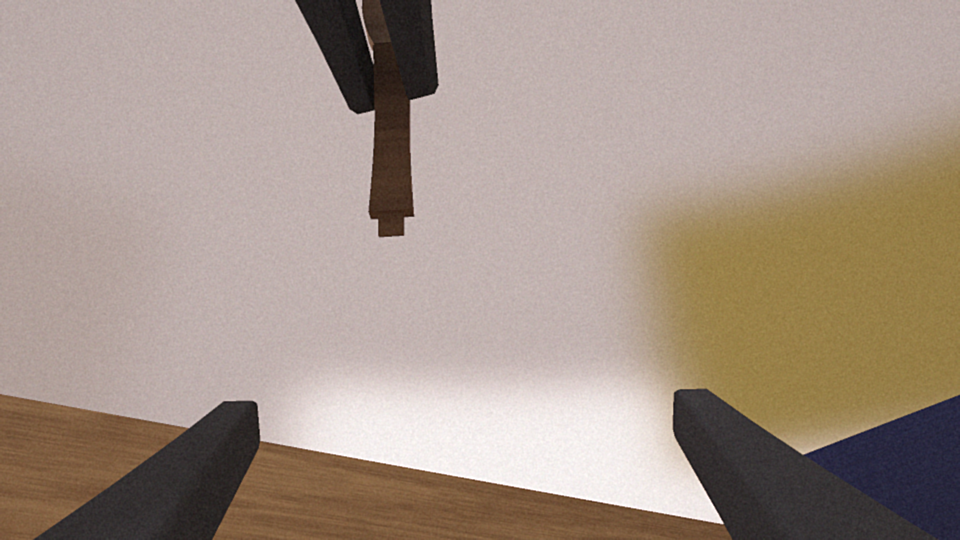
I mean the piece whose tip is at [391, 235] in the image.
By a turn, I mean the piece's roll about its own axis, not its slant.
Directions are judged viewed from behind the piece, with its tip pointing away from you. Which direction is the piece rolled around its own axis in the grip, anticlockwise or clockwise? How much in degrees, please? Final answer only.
16° anticlockwise
